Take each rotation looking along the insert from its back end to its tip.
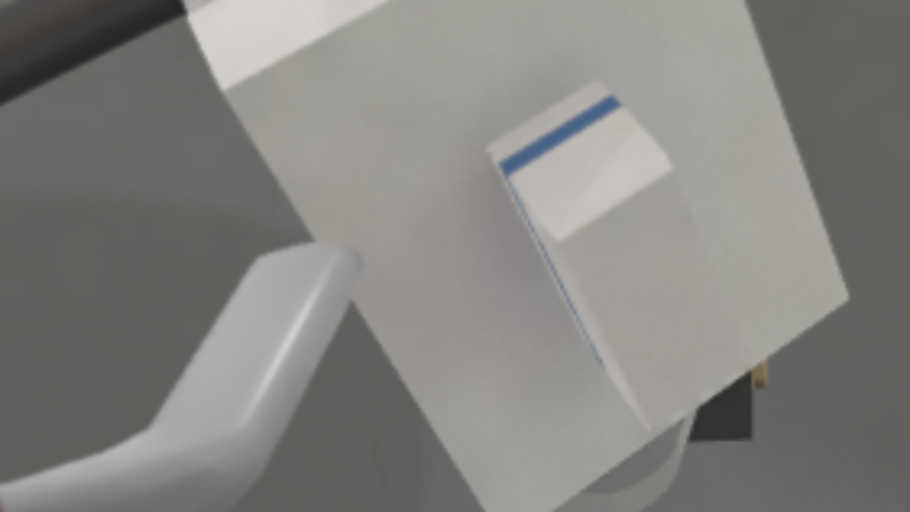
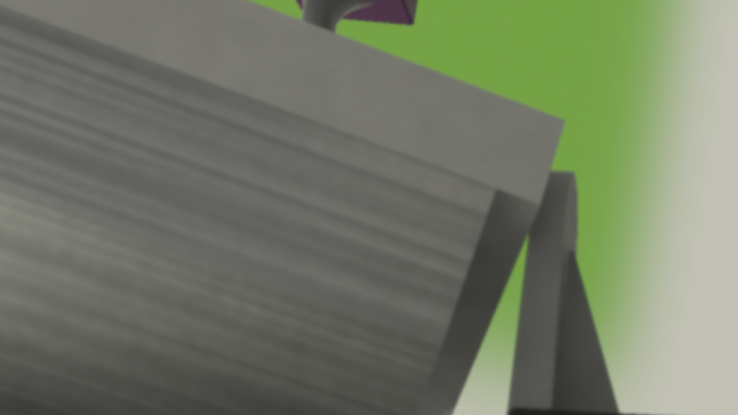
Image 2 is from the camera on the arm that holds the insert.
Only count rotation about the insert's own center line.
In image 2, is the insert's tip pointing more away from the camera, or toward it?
Away
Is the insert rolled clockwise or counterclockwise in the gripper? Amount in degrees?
Clockwise, 19°
